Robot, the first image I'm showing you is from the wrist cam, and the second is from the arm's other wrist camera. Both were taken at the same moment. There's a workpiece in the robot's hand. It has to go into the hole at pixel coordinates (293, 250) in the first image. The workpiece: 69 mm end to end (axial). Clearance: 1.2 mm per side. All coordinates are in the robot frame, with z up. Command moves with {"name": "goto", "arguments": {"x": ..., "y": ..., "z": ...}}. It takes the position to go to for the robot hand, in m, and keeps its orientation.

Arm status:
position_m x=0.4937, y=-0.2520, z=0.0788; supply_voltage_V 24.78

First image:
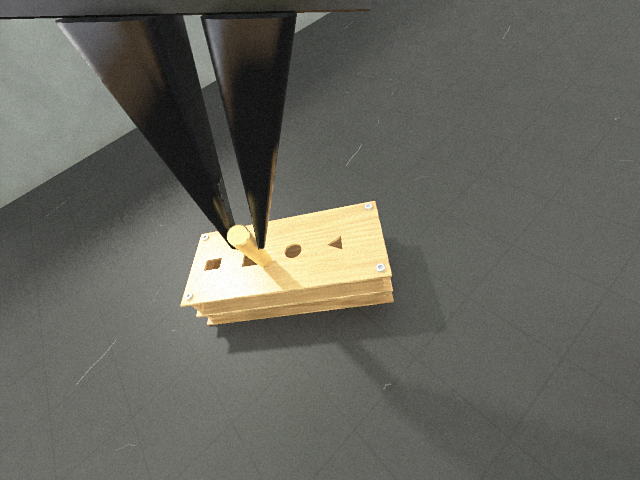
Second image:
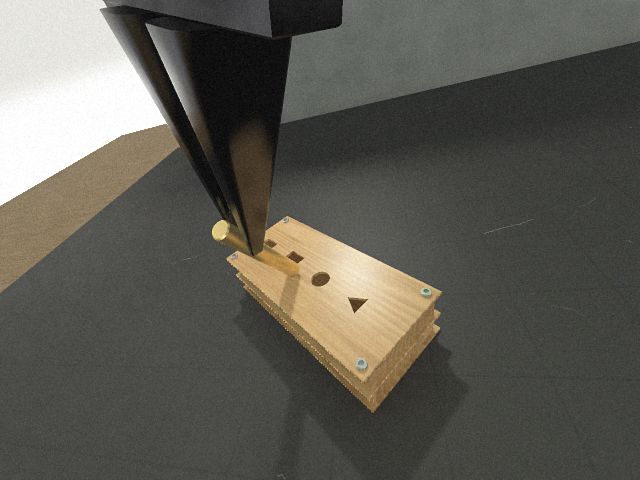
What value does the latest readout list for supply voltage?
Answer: 24.78 V
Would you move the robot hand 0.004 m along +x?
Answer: {"name": "goto", "arguments": {"x": 0.4977, "y": -0.2520, "z": 0.0788}}
